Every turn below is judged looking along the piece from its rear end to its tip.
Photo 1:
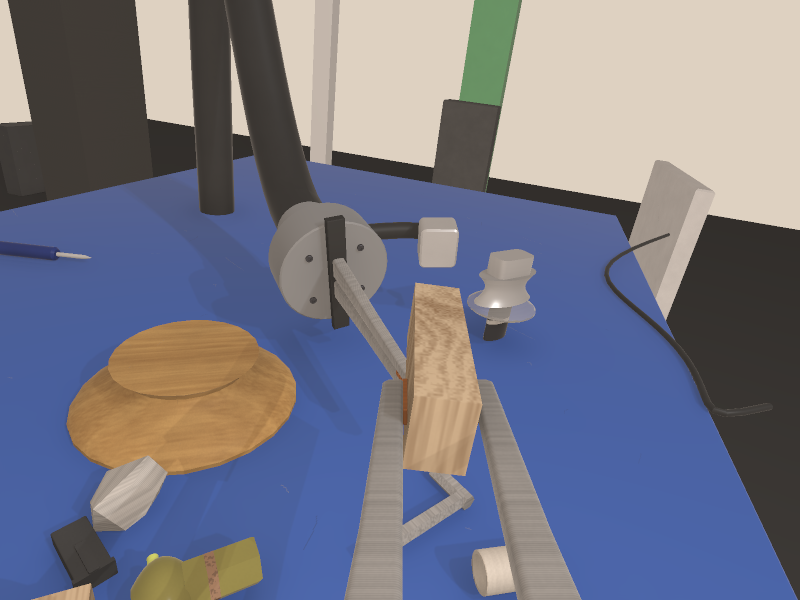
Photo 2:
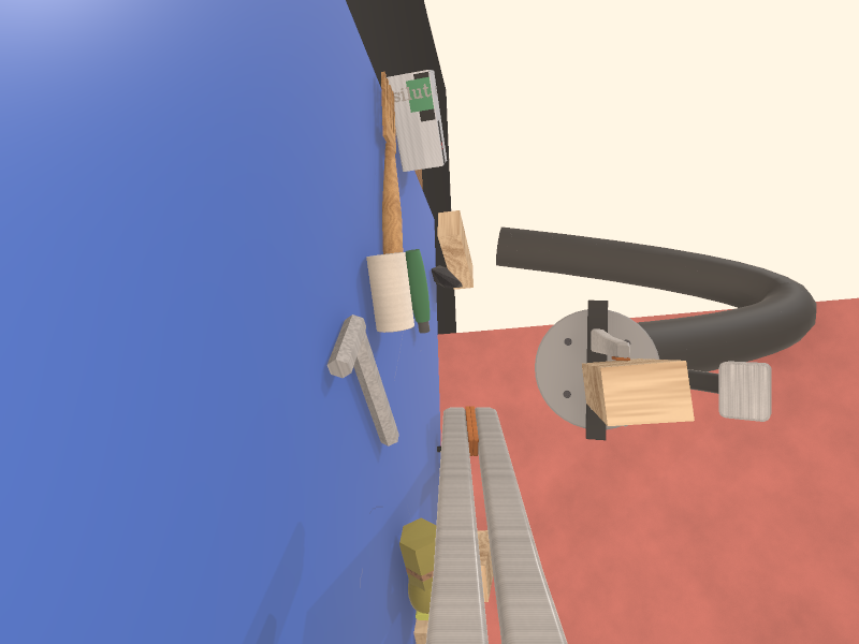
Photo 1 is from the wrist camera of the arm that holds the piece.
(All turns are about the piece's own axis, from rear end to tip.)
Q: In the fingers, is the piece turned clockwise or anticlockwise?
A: clockwise
